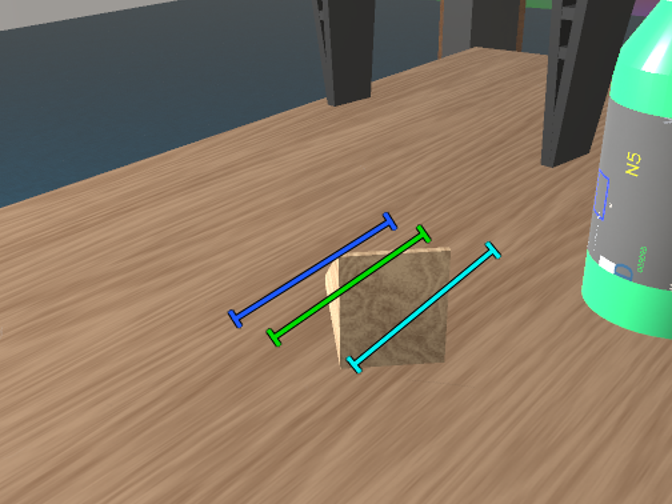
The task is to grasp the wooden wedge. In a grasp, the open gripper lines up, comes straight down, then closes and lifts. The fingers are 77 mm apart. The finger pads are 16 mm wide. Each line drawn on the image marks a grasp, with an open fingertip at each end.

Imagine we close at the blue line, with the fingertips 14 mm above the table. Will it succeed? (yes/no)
no
